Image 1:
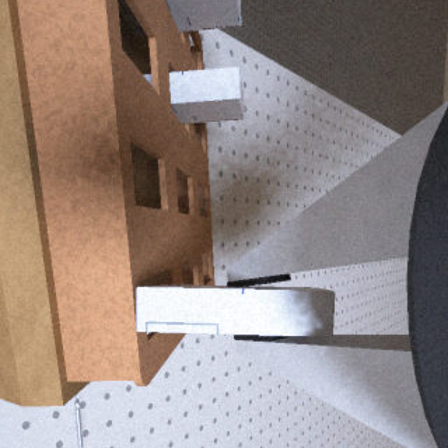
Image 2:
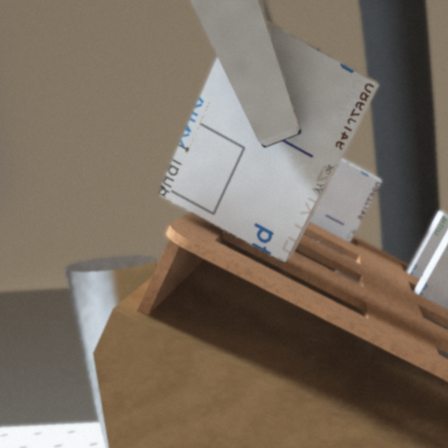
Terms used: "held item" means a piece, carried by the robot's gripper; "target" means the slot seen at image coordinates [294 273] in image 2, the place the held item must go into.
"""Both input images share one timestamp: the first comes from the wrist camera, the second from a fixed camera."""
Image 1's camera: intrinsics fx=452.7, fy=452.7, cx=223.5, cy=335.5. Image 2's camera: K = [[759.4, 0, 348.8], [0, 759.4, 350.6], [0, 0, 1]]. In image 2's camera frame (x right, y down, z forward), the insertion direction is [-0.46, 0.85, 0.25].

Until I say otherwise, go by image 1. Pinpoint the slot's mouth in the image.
(161, 299)
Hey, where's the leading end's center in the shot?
(153, 305)
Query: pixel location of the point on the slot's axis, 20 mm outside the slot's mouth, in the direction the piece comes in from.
(214, 298)
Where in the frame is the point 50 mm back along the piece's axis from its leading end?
(310, 308)
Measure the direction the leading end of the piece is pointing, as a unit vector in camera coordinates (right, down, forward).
[-1.00, -0.03, 0.08]
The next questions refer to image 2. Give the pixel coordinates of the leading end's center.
(226, 226)
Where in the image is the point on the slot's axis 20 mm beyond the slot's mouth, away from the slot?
(326, 211)
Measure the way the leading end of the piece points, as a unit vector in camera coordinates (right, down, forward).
[-0.47, 0.83, 0.30]
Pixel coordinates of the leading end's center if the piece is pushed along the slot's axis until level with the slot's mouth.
(222, 235)
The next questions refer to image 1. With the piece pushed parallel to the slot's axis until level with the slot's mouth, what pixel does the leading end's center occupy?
(145, 305)
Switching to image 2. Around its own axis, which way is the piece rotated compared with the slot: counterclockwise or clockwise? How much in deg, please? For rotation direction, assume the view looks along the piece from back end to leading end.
clockwise, 6.0 degrees
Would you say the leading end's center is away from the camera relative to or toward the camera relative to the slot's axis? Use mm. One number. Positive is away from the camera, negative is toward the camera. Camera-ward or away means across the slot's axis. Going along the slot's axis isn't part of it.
+2
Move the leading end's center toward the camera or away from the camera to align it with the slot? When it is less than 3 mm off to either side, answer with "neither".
neither
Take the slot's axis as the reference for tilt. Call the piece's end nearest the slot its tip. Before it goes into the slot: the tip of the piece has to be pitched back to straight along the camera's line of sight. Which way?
Toward the lens
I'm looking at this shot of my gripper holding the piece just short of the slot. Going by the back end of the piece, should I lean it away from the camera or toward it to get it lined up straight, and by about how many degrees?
Away from the camera, 3.2°
